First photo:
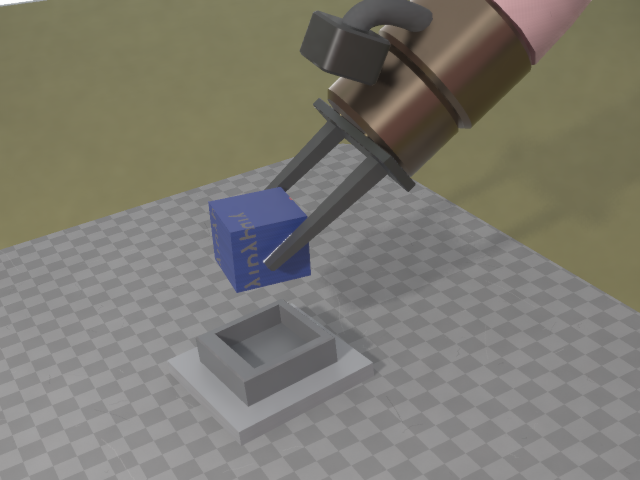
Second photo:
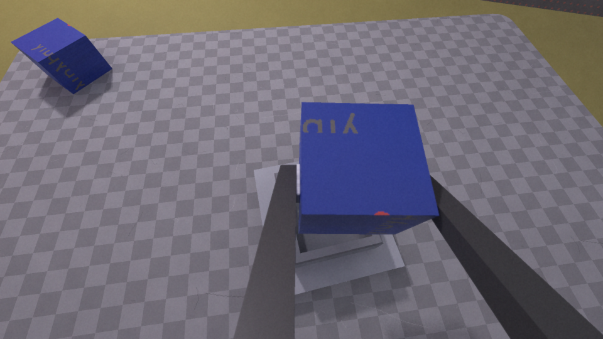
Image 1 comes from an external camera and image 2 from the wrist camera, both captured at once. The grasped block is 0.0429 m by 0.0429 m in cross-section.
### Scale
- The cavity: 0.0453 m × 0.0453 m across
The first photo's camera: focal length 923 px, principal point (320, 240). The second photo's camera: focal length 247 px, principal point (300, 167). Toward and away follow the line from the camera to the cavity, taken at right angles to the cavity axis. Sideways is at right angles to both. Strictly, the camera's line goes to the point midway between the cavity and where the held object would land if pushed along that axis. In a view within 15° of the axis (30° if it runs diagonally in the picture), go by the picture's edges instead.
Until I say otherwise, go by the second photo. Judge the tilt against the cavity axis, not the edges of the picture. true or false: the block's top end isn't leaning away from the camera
true

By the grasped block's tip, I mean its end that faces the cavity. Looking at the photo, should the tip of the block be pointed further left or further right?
It should be pointed further right.

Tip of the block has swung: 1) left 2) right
1

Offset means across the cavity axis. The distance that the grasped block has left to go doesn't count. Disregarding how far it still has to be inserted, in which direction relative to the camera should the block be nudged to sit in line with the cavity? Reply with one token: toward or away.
away

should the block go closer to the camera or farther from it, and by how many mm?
farther from the camera, 2 mm

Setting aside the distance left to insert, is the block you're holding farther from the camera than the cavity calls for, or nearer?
Nearer

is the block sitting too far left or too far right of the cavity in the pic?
too far right

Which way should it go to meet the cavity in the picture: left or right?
Left

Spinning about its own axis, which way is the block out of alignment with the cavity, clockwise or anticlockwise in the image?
It's out clockwise.

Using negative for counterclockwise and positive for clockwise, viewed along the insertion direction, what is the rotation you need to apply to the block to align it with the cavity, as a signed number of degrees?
-13°
